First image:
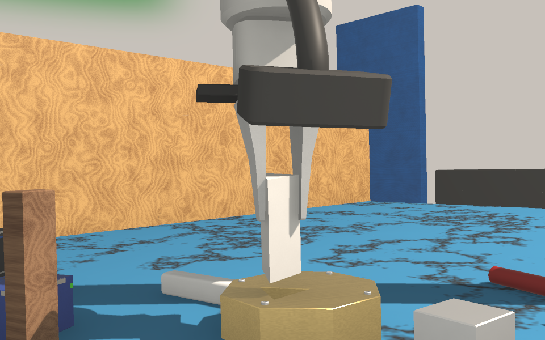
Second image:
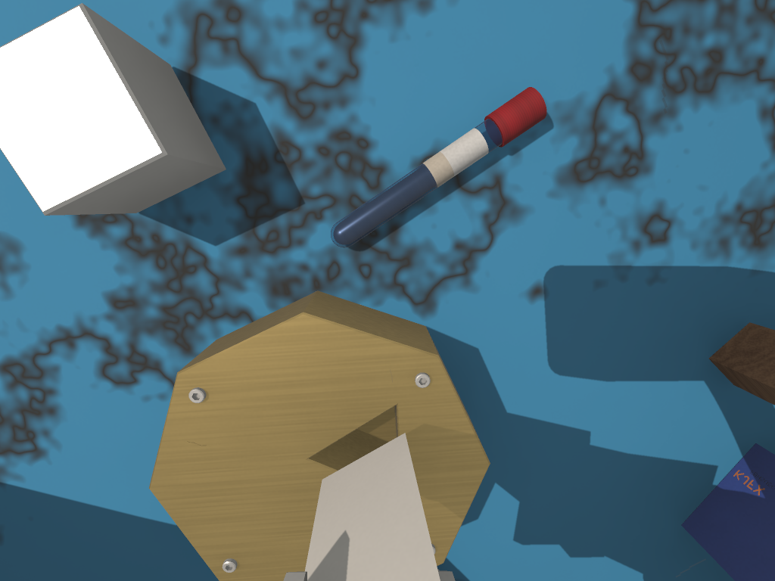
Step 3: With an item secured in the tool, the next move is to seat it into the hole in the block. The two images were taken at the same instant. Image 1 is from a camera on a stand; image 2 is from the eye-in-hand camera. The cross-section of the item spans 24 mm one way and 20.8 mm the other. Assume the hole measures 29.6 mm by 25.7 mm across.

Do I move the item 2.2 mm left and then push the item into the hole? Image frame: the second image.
No. Swing the item's tail end 8 degrees away from the camera, pivoting on its tip. Twist it 5 degrees counterclockwise, as seen from its tail end. Then make that move, and push it straight in.
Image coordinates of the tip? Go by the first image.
(277, 274)
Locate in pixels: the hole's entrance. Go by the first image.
(281, 291)
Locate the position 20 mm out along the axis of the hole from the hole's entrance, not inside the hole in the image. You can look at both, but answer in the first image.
(280, 257)
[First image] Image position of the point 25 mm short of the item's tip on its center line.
(276, 233)
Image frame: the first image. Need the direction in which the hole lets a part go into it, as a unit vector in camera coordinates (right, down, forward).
[0.02, 1.00, 0.01]
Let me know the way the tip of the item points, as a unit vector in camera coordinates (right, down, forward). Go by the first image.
[0.02, 0.99, 0.15]
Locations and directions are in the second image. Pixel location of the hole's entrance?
(368, 455)
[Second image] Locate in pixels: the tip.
(377, 478)
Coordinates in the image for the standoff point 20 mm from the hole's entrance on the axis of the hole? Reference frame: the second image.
(367, 513)
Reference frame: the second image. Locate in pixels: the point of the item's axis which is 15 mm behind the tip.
(379, 520)
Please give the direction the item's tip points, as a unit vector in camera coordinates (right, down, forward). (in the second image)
[-0.06, -0.09, 0.99]
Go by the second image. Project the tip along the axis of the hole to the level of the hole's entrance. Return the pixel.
(376, 452)
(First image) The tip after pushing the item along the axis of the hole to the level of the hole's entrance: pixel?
(277, 292)
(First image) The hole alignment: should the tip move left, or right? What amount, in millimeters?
2.0 mm right
